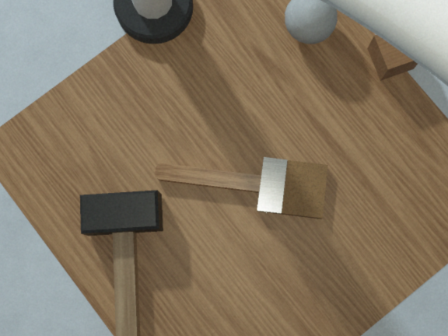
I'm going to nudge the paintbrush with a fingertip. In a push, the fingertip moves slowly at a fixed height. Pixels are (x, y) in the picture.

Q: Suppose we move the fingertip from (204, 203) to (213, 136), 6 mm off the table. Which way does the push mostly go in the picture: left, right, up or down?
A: up

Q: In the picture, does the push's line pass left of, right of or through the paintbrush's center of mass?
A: Left of it

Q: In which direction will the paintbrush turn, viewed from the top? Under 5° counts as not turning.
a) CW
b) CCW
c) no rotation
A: a
